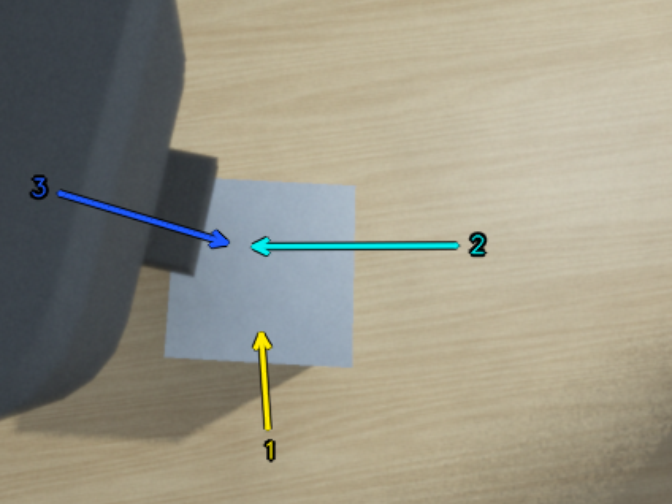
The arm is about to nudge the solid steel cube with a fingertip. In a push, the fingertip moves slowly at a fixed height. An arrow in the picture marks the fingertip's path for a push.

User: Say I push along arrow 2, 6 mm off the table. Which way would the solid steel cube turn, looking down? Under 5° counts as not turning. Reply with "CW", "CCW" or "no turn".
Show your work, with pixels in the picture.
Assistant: The push goes from [456, 245] to [254, 246].
In the picture, it goes mostly left.
The center of mass is at [258, 279]. Projected to the push's height, it's at [255, 285].
The push's line passes above the center of mass.
Pushing left, above the center of mass, turns it counterclockwise.
Answer: CCW
